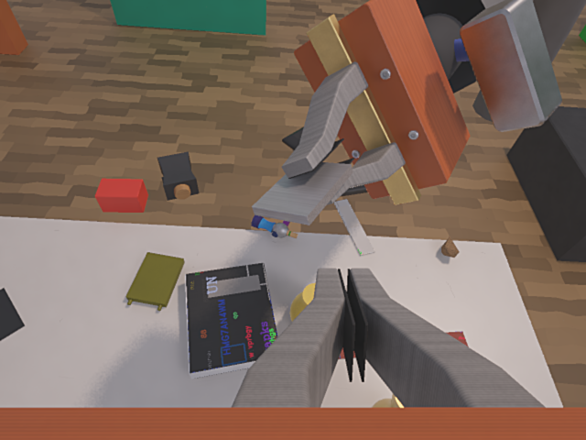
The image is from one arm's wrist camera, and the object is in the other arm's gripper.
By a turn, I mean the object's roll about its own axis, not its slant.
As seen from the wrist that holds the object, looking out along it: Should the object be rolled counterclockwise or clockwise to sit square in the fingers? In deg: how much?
Clockwise, 21°

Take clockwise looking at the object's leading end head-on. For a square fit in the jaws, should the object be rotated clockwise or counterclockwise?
Counterclockwise
